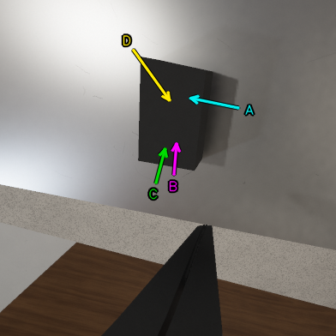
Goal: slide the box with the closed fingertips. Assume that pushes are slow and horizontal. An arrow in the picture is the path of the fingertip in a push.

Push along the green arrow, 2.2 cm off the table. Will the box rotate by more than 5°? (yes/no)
no

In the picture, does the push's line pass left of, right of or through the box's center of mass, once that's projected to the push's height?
Through it
